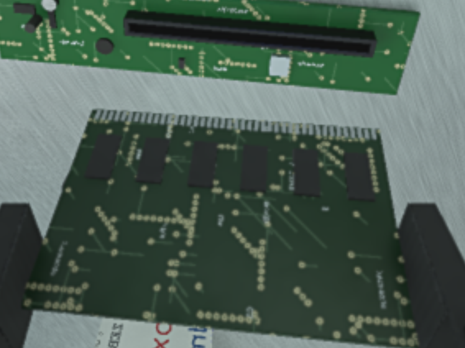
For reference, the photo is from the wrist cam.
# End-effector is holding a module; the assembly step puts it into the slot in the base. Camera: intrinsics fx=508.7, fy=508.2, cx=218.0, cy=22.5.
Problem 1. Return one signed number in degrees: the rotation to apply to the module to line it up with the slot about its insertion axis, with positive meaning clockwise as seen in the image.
2
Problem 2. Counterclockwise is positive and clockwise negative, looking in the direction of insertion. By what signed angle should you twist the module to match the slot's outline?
-2°
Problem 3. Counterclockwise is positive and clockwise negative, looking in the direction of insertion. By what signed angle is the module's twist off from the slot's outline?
+2°
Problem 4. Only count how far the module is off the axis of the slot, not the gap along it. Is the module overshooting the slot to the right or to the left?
left
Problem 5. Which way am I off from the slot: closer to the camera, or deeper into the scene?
Deeper into the scene.
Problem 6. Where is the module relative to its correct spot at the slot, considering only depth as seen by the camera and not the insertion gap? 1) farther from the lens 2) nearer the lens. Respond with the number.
1
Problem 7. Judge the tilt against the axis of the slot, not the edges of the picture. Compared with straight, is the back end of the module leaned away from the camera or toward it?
Away from the camera
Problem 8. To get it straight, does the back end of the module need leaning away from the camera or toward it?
Toward the camera
